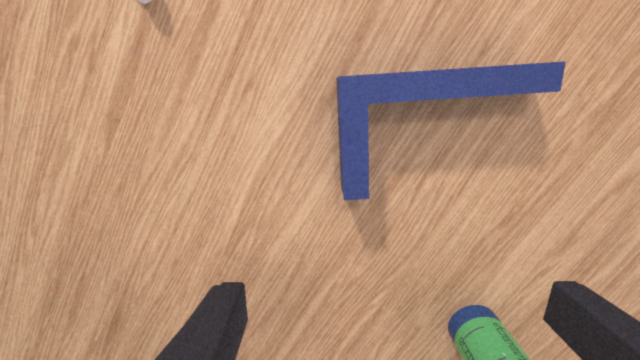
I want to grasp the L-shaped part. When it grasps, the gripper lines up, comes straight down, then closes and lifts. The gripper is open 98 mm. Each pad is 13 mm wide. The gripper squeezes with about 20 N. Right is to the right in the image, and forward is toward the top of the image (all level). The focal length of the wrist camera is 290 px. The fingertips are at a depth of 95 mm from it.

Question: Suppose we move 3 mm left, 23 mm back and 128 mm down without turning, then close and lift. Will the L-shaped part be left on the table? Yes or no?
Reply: Yes

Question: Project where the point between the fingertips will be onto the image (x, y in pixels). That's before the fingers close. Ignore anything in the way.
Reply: (348, 210)

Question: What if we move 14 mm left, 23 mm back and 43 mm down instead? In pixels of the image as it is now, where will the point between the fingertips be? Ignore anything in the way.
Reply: (342, 280)

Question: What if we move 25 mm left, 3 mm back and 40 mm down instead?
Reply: (320, 246)

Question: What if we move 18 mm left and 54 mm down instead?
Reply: (333, 226)

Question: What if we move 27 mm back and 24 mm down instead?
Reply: (377, 313)
